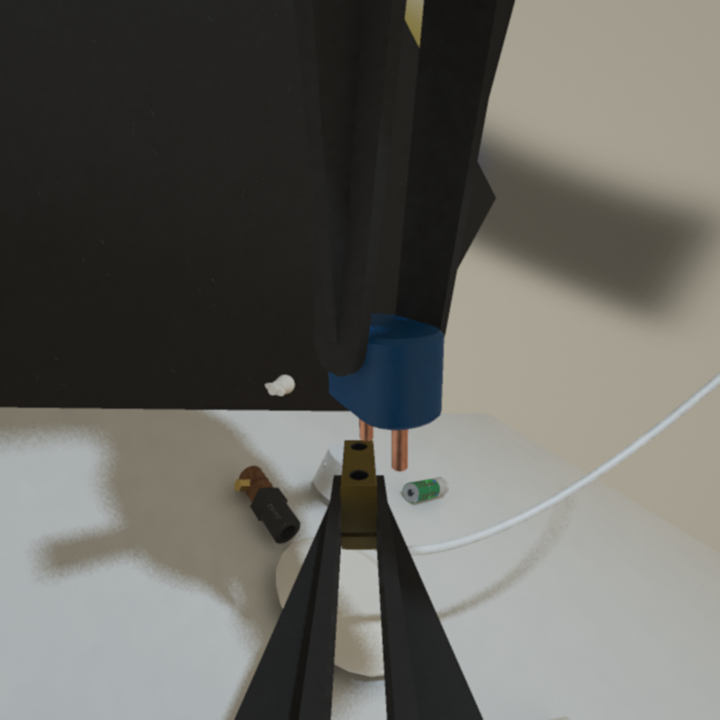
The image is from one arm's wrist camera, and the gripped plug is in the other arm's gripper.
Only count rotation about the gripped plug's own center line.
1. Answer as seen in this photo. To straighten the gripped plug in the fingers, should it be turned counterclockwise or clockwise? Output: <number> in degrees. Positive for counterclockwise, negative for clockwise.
16
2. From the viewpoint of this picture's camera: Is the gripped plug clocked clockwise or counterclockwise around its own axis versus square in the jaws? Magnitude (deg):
Clockwise, 16 deg
